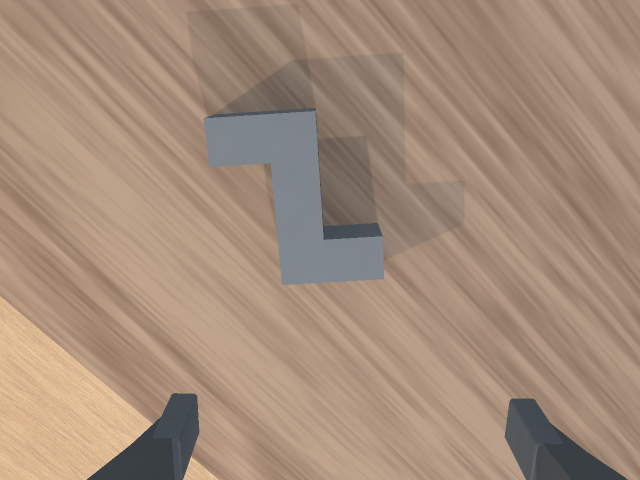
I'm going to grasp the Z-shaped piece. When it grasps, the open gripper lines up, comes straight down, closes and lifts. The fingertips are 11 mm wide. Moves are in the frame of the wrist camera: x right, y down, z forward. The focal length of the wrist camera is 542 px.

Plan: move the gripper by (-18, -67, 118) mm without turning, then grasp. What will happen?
The fingers miss it, and close on air.
